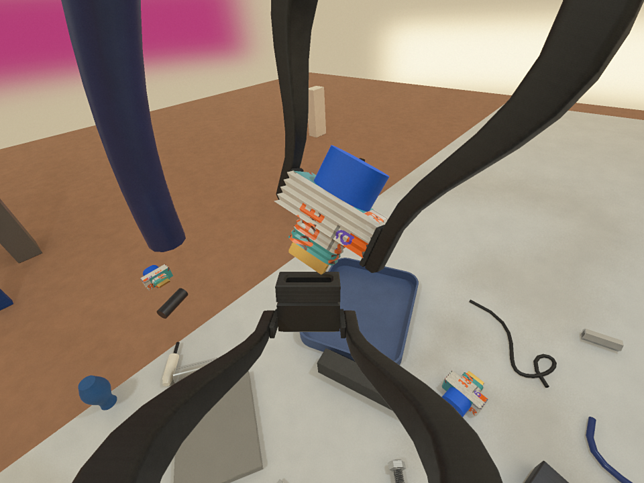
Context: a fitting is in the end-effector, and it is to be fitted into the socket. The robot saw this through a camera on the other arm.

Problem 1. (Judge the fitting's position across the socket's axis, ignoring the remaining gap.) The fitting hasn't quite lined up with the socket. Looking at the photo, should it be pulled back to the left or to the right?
It should be pulled back to the right.
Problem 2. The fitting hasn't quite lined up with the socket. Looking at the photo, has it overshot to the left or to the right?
It has overshot to the left.
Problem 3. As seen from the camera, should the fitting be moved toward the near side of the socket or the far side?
far
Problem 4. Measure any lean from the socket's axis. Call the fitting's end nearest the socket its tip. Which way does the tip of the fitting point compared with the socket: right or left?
Left
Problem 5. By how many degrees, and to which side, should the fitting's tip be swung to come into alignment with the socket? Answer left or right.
26.9 degrees, right
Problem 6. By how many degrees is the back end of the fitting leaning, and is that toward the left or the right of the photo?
26.9°, toward the right.
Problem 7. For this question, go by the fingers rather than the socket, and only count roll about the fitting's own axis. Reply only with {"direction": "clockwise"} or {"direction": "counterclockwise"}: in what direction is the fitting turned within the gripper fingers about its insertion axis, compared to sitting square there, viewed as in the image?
{"direction": "counterclockwise"}
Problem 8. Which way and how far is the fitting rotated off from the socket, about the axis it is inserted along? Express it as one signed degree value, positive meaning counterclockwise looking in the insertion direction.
-23.6°
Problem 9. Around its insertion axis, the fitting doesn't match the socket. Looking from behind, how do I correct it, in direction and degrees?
Counter-clockwise by 23.6°
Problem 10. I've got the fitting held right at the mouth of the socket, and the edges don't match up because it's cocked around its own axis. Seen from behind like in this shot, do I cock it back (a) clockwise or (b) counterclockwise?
b
